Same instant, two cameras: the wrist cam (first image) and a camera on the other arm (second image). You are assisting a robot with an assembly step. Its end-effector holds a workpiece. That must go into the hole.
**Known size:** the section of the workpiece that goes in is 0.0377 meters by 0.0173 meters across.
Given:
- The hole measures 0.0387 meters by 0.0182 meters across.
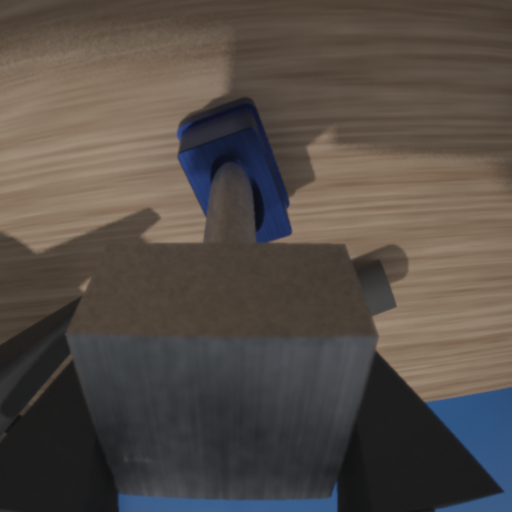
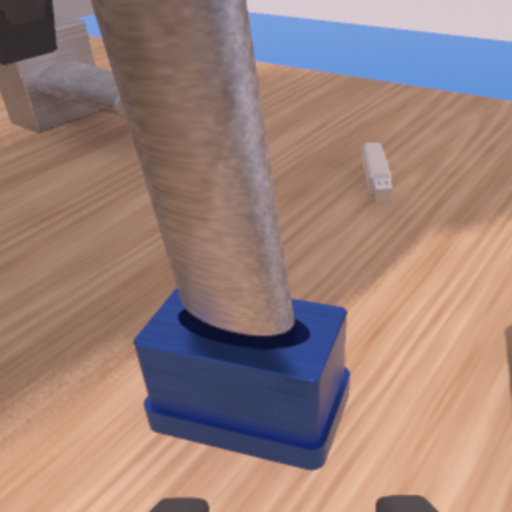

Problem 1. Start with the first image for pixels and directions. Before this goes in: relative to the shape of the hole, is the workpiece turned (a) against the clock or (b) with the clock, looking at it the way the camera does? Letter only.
b

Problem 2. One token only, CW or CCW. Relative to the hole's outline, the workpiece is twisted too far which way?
CW

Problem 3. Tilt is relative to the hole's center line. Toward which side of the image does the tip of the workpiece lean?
Right

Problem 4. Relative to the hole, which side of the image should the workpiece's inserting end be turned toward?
Left

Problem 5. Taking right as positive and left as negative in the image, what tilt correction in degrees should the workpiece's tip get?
-2°

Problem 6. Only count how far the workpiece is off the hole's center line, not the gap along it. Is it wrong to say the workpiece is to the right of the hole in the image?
Yes

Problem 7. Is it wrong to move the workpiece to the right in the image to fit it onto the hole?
No

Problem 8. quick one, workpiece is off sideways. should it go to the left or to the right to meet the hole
to the right

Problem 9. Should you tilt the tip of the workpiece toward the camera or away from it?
toward
